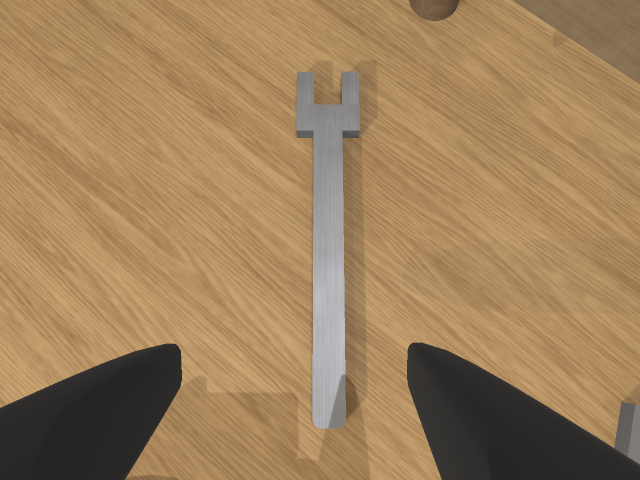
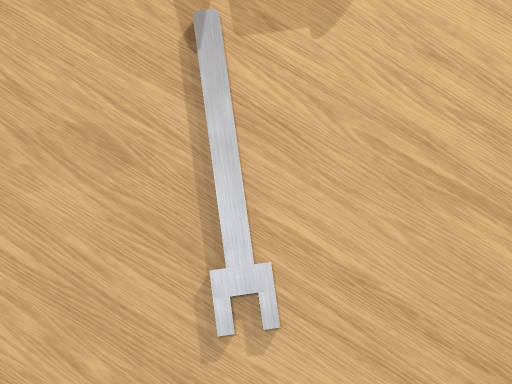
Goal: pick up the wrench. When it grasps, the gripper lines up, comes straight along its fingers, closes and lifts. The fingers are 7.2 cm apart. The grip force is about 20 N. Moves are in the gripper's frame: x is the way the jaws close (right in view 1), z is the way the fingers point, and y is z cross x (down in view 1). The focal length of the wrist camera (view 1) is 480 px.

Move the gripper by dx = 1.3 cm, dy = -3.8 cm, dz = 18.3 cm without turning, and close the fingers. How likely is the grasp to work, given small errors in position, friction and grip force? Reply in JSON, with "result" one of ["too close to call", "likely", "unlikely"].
{"result": "likely"}

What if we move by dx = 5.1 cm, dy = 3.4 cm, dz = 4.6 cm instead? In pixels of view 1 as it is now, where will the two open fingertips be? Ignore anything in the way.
(336, 403) and (507, 402)

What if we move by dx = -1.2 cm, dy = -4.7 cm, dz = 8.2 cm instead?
(204, 208) and (354, 207)

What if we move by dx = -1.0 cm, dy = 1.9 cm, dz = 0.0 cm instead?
(153, 423) and (375, 423)

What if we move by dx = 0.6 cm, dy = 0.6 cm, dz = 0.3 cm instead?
(204, 381) and (425, 380)

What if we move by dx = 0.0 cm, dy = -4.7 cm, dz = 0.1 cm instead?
(177, 217) and (408, 216)

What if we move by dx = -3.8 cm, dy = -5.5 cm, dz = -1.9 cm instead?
(13, 192) and (280, 191)

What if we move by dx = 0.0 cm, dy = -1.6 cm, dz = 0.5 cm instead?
(184, 312) and (404, 311)

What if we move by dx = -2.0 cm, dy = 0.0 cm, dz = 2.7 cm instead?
(149, 339) and (340, 338)
